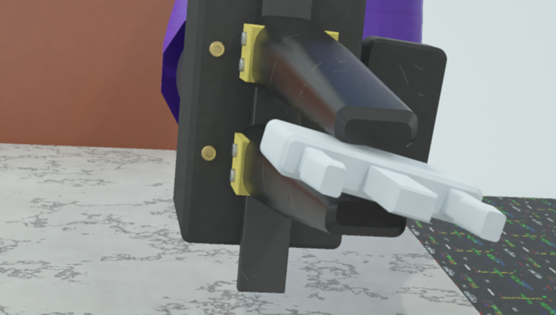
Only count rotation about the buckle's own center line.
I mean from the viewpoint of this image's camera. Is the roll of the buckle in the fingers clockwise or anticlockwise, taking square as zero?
clockwise

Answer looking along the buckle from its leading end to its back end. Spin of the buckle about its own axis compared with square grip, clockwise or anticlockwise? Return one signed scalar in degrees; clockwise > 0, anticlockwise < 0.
12

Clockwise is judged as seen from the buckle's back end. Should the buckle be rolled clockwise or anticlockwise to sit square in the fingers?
clockwise
